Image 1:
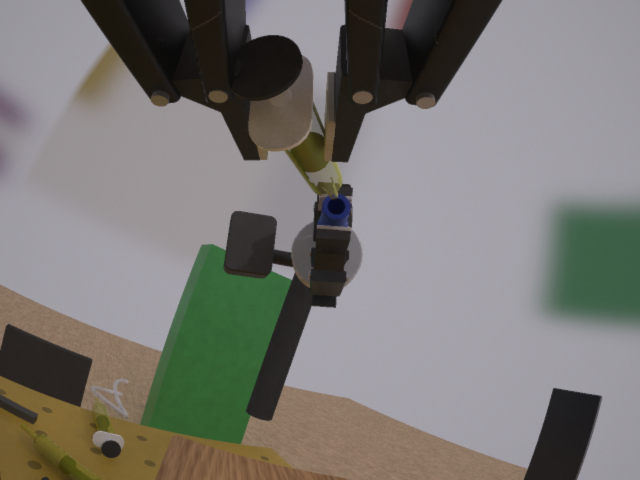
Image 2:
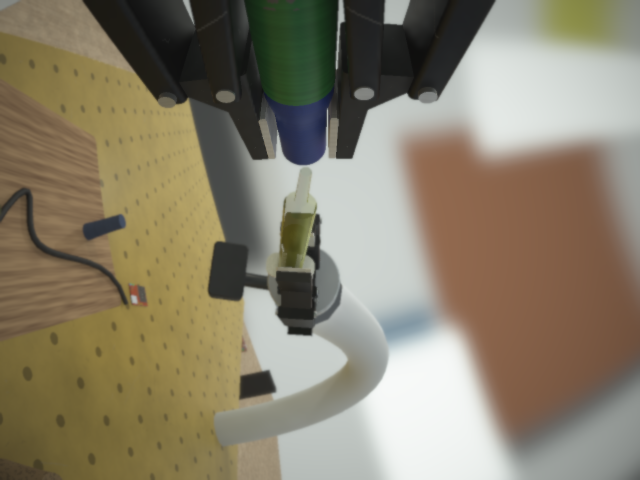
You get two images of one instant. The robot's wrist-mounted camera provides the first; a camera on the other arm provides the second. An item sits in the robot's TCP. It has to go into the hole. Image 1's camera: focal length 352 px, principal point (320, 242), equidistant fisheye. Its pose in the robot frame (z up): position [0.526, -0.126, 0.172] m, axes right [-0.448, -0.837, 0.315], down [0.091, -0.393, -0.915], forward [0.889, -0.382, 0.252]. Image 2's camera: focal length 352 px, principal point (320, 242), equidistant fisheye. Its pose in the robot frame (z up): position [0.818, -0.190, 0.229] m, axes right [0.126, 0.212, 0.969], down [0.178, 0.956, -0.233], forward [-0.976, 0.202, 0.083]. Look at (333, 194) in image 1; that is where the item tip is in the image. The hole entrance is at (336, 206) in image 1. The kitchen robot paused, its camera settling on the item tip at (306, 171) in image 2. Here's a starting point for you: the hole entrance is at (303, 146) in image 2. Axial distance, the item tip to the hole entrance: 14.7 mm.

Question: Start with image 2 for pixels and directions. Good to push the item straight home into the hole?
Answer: No. Tilt the item's rear end 9° to the right and 11° away from the viewer, pivoting on its tip. Move the item 2.5 mm away from the viewer. Then push it straight in.
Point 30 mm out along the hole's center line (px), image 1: (340, 182)
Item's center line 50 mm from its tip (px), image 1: (314, 158)
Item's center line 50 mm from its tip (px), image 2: (295, 232)
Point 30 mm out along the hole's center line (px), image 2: (306, 182)
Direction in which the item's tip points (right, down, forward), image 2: [0.14, -0.45, -0.88]
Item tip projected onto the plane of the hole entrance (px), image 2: (304, 152)
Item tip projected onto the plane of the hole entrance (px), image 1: (331, 205)
